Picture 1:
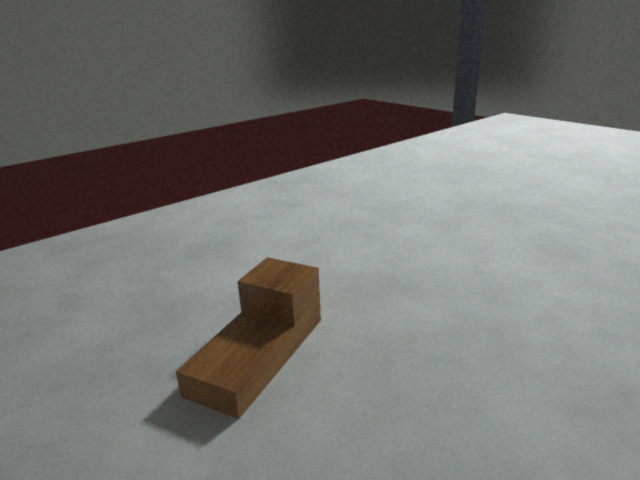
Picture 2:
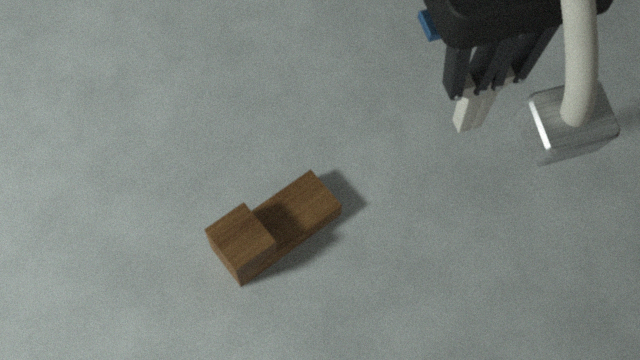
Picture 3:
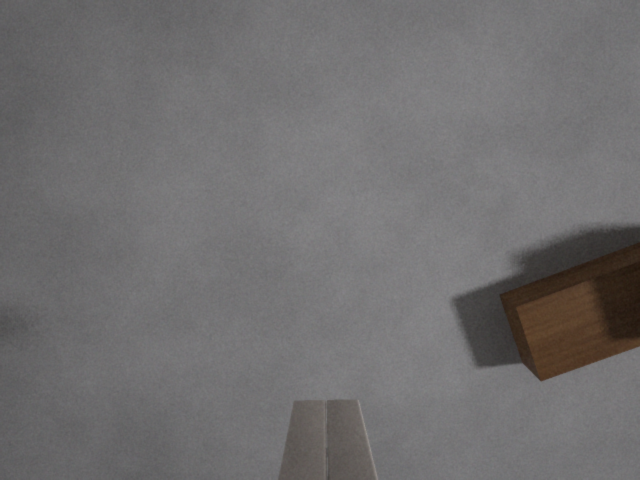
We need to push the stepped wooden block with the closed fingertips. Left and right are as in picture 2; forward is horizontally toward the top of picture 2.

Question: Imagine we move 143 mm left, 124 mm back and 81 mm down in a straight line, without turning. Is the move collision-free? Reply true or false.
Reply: true
